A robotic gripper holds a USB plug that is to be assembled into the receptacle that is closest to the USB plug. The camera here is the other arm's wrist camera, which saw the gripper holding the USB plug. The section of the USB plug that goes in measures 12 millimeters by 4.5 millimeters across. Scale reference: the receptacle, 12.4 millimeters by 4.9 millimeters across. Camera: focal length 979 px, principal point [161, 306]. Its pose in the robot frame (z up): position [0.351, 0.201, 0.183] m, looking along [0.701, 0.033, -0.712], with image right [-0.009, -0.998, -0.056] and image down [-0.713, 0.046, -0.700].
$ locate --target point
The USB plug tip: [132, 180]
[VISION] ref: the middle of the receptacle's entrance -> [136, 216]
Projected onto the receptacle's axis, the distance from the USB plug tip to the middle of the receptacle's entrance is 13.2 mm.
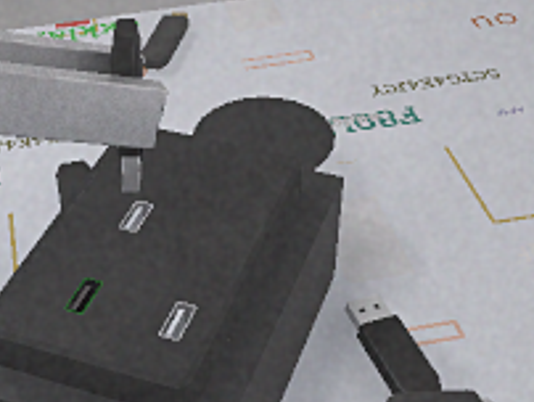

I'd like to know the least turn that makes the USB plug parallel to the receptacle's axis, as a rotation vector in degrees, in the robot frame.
[-2, -4, 0]
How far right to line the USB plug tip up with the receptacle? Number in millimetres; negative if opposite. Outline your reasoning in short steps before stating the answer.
Lower end at [132, 180], receptacle at [136, 216]
Gap along the axis ≈ 13.2 mm
Pushed straight in, it lands at [136, 216]
Its miss has a component of 0.0 px left
Scale that way ≈ 3.41 px/mm
Offset = 0.0 / 3.41 = 0.0 mm
So: 0.0
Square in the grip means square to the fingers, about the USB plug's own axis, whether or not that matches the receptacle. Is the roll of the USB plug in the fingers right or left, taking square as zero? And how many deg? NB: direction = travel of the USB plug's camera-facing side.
left, 20°
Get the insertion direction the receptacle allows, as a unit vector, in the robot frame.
[0.00, 0.00, -1.00]
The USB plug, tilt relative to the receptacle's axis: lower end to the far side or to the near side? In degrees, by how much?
near side, 4°
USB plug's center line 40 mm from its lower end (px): [125, 50]
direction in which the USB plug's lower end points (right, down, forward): [0.03, 0.75, 0.66]
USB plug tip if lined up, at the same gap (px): [132, 180]
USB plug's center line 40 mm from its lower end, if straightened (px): [120, 56]
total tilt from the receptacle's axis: 4°
